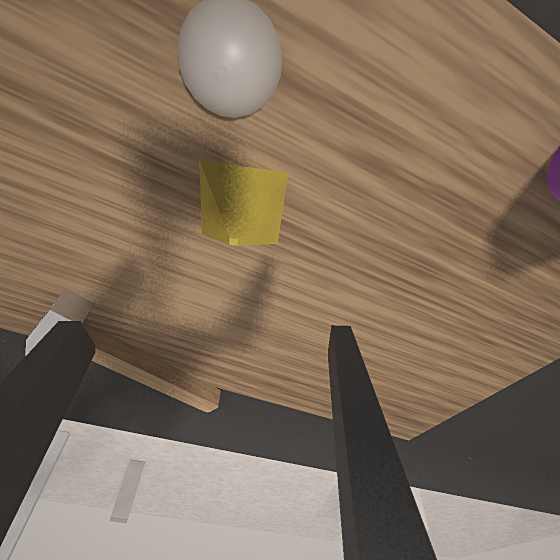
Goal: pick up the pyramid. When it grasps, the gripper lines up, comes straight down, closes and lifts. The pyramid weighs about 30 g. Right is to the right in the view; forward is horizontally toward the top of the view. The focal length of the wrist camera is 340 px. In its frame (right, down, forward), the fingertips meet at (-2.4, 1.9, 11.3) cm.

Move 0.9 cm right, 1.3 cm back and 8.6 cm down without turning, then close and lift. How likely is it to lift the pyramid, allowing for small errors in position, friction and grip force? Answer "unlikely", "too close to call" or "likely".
too close to call
